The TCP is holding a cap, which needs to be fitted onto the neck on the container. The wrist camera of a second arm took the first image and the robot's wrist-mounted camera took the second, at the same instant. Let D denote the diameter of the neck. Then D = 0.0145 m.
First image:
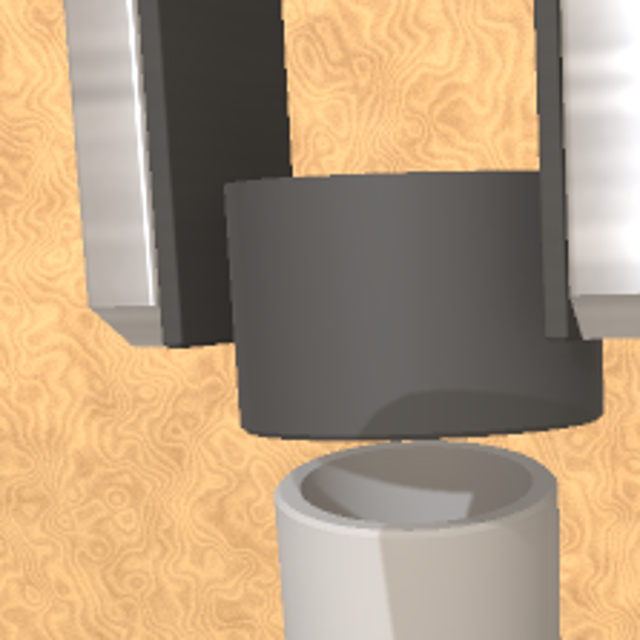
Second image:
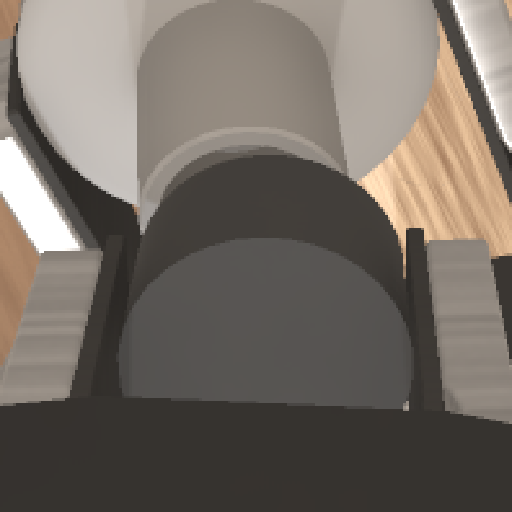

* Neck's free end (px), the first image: (416, 482)
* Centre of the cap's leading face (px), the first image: (423, 423)
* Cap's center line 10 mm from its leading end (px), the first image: (414, 217)
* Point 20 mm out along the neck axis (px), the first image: (399, 81)
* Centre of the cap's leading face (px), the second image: (271, 273)
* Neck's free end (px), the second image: (246, 215)
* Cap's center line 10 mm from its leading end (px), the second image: (266, 352)
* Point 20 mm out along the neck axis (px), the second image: (266, 428)
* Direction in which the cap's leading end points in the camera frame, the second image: [-0.04, -0.43, 0.90]
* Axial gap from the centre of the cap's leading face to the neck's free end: 3.9 mm
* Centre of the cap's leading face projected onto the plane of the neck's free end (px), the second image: (267, 237)
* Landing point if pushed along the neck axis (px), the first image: (426, 497)
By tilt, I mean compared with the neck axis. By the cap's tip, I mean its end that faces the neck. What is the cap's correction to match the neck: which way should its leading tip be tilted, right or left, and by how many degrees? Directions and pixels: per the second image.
Left, 4.5 degrees
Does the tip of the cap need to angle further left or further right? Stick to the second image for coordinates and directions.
Further left
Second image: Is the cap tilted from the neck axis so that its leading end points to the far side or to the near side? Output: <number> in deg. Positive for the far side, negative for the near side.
11.8
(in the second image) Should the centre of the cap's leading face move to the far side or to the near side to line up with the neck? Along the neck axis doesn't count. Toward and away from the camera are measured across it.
Near side
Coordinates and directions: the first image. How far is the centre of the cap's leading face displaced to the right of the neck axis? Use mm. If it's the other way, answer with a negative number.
0.5
